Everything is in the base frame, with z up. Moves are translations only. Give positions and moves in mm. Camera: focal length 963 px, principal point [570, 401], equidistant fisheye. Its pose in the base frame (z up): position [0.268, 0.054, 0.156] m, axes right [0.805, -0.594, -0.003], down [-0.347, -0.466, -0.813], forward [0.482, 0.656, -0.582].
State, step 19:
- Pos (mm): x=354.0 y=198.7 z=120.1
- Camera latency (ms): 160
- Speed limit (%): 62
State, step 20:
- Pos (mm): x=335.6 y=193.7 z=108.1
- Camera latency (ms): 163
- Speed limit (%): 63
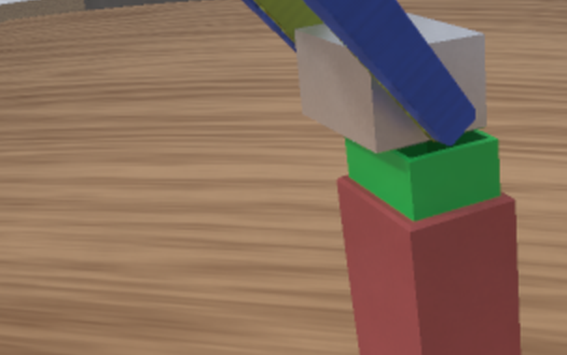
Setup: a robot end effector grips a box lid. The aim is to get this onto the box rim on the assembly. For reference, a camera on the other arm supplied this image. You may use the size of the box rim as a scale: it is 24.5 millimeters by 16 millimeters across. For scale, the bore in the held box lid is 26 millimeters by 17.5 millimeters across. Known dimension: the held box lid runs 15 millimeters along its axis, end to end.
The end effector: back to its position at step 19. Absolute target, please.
x=354.0 y=198.7 z=120.1
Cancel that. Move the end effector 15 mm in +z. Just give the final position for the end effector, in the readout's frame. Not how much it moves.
x=335.6 y=193.7 z=123.1
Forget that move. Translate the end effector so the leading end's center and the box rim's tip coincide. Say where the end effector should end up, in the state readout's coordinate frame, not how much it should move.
x=338.4 y=189.6 z=106.7
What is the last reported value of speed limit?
63%
